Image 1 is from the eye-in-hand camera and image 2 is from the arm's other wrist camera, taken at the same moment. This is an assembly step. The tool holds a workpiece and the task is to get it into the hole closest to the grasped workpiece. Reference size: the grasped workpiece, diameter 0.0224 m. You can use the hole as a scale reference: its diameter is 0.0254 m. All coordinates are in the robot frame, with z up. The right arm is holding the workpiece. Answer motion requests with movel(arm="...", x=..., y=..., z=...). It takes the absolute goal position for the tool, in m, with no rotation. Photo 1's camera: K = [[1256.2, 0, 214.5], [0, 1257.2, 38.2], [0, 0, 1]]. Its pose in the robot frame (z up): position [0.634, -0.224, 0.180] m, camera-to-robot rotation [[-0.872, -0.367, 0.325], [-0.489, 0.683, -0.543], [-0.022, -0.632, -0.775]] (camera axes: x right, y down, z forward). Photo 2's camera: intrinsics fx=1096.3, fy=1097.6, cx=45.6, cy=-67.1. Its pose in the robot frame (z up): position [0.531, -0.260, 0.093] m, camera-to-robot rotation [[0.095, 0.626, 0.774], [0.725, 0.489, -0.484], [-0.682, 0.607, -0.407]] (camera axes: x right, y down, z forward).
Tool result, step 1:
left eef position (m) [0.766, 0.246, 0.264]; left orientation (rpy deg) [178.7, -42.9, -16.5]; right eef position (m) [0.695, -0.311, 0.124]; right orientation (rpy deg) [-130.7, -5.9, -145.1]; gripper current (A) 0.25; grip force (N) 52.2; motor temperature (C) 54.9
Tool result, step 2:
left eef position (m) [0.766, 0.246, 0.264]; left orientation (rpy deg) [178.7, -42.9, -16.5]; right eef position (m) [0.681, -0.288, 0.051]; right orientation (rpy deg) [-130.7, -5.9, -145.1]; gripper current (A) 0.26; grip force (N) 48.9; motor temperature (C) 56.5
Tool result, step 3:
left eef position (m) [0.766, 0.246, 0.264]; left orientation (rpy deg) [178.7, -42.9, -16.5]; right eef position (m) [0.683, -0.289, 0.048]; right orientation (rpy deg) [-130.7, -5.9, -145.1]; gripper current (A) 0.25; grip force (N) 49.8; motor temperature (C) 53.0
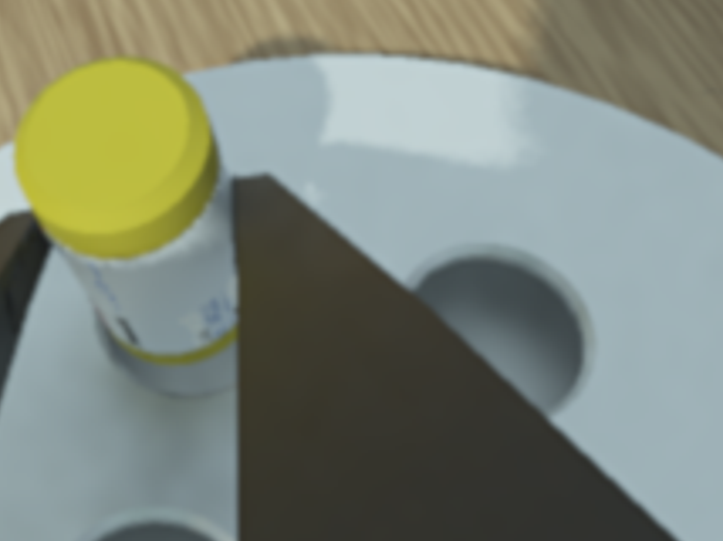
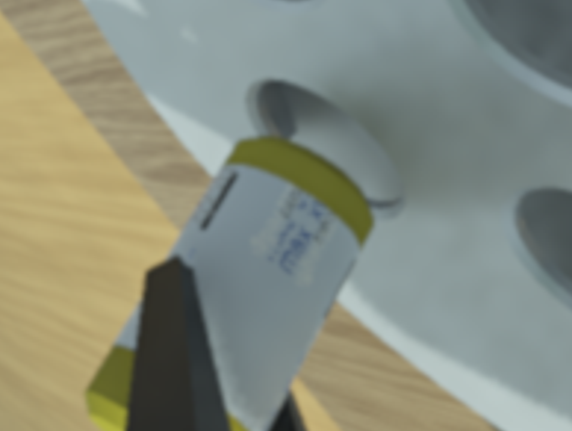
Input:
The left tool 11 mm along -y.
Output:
movel(arm="left", x=0.766, y=0.235, z=0.264)
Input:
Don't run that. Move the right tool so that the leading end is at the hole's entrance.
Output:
movel(arm="right", x=0.682, y=-0.290, z=0.044)
